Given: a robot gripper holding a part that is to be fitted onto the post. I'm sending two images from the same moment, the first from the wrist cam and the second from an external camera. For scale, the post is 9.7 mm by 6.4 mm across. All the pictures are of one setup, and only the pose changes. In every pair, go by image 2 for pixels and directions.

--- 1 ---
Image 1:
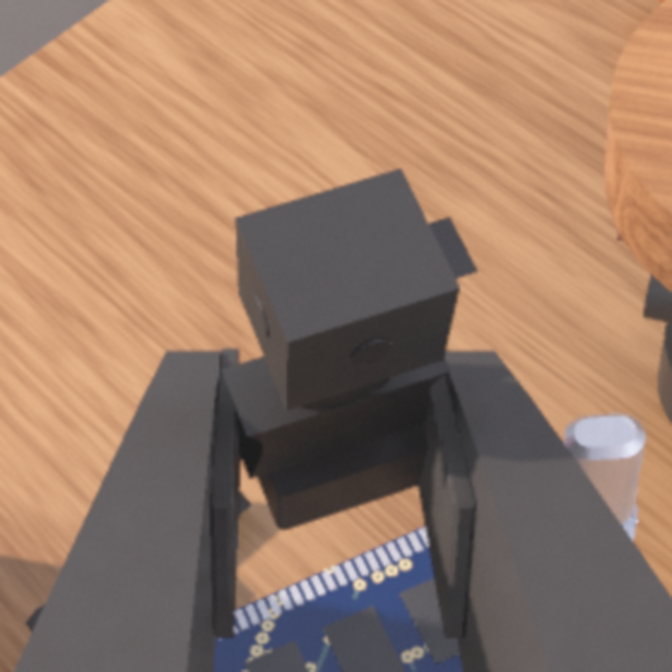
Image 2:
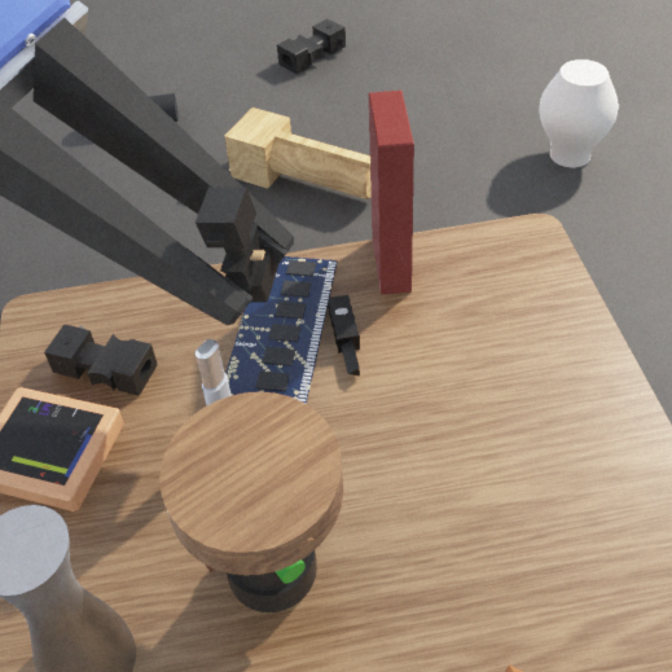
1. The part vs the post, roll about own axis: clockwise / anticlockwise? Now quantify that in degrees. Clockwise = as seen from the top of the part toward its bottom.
Anticlockwise, 20°
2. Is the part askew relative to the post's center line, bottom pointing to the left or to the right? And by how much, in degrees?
Right, 10°
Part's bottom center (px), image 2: [254, 283]
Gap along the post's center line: 2 mm

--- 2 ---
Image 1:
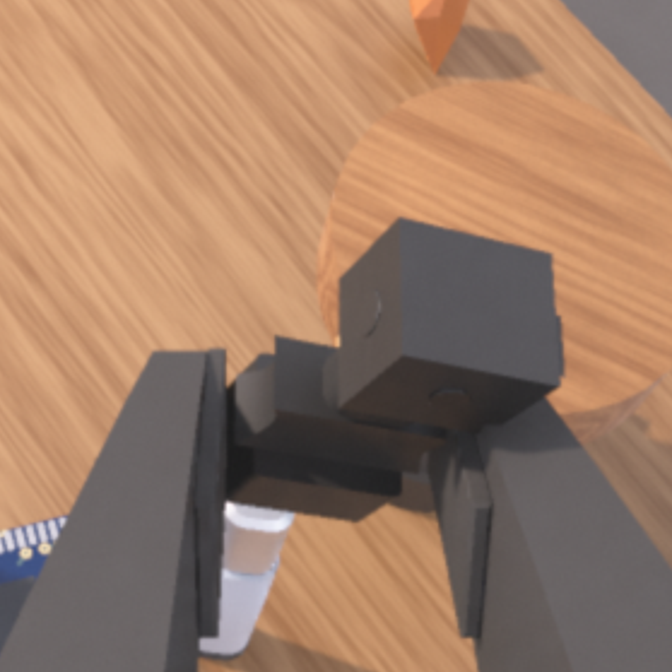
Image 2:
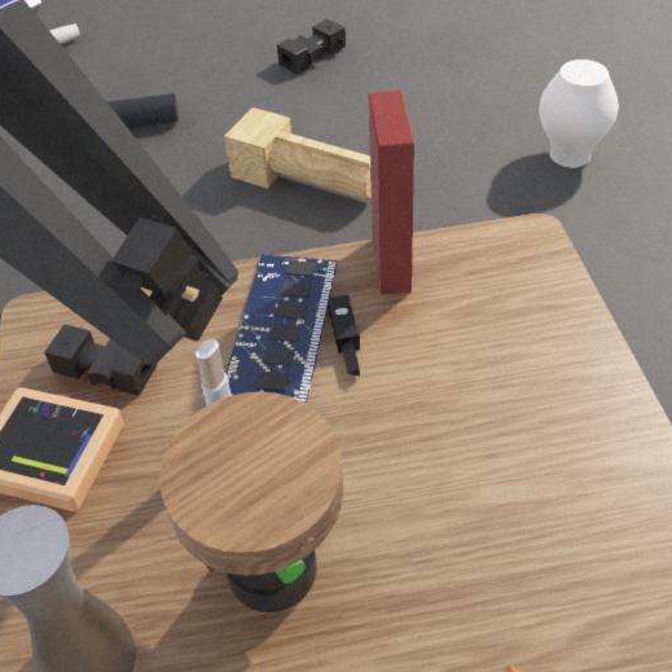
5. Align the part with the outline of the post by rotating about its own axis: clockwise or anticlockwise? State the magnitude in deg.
Clockwise, 5°
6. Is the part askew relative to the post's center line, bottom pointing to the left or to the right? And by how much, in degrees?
Right, 13°
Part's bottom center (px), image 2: [193, 313]
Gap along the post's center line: 20 mm

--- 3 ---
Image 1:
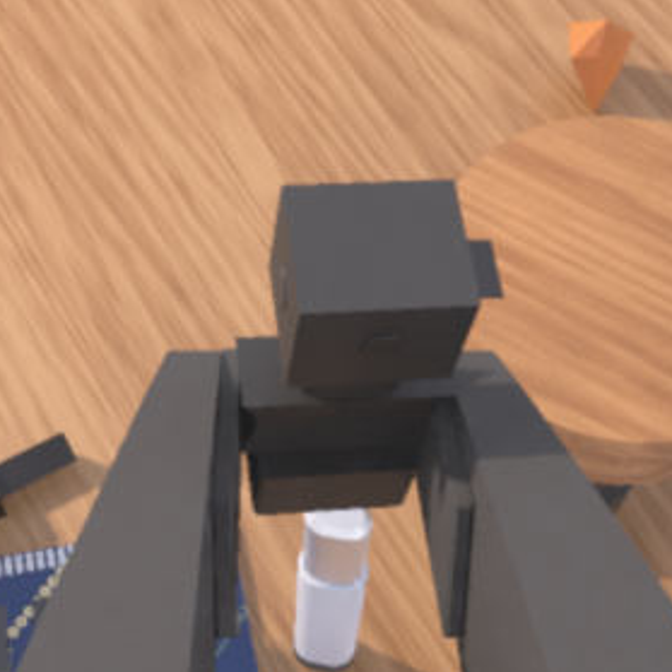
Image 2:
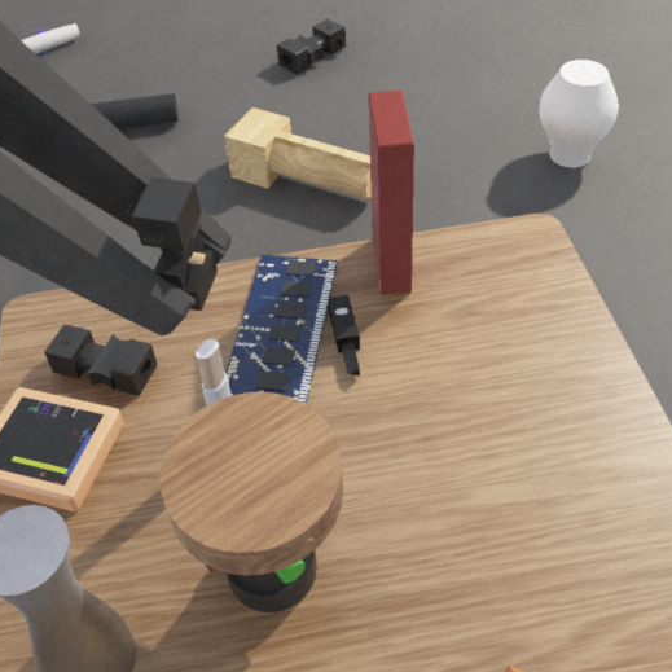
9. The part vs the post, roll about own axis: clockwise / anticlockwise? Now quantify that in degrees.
Anticlockwise, 18°
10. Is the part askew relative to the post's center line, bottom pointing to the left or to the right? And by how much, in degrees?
Right, 2°
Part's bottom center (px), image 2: [189, 287]
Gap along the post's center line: 27 mm

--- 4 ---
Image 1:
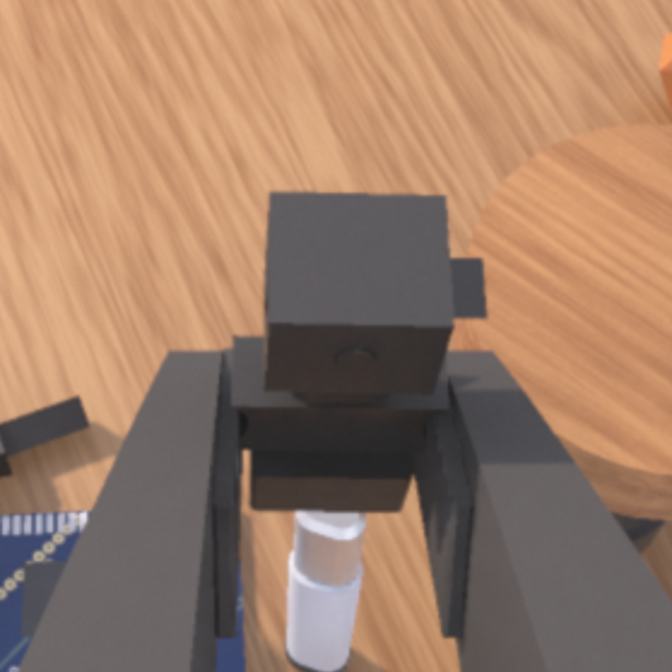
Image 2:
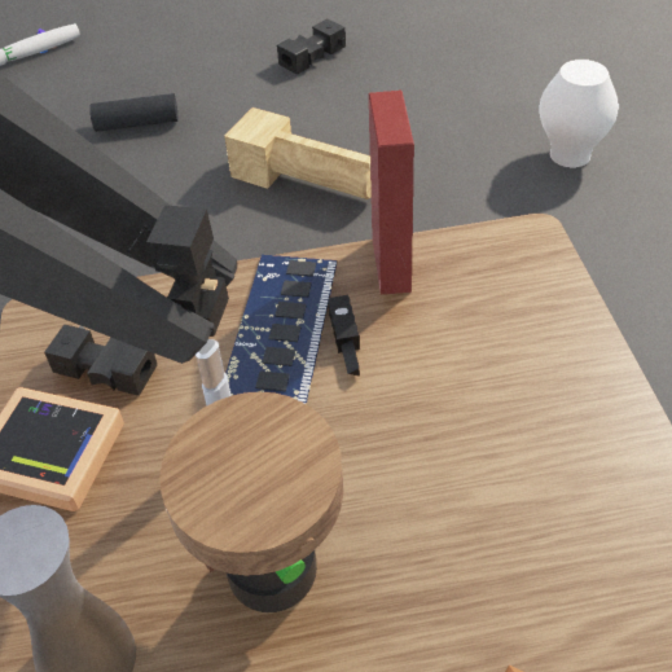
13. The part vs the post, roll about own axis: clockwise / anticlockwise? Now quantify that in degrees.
Anticlockwise, 20°
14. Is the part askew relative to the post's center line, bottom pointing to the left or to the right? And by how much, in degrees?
Right, 2°
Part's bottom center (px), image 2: [201, 314]
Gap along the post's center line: 17 mm

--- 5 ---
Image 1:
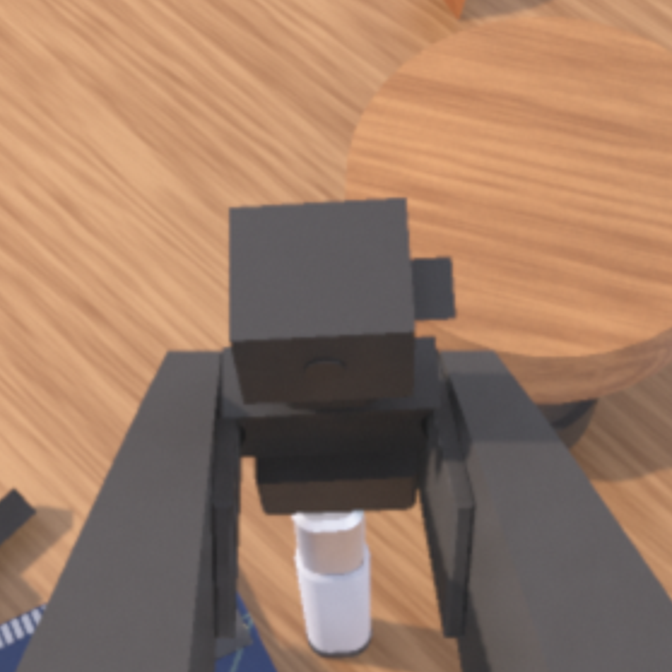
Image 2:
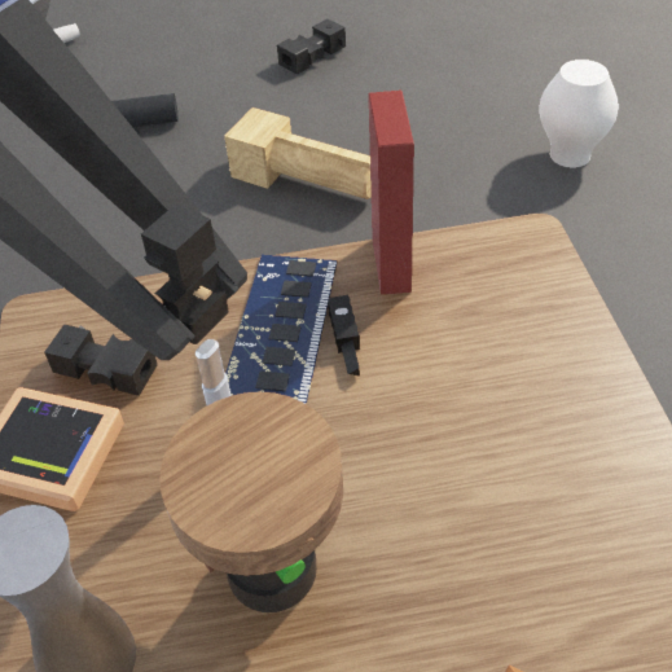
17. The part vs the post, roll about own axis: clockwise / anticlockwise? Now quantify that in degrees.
Clockwise, 2°
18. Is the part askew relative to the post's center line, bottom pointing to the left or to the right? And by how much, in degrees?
Left, 1°
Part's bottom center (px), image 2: [196, 319]
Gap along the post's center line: 17 mm

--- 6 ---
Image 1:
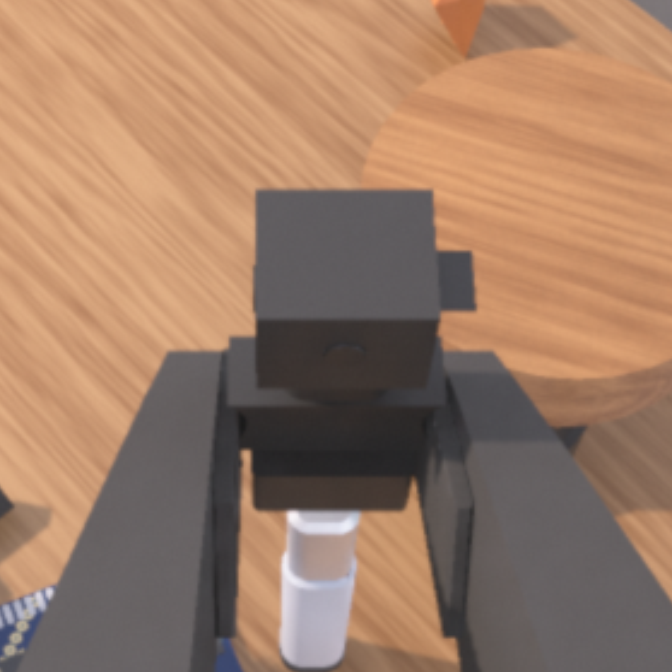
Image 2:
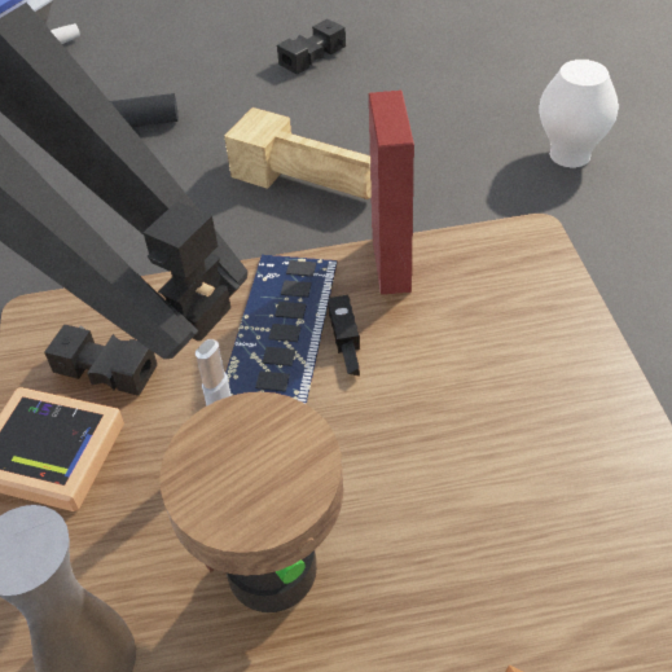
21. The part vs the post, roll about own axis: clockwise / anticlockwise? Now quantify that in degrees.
0°
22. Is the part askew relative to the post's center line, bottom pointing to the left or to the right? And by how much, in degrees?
0°
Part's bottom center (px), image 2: [199, 316]
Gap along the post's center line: 17 mm
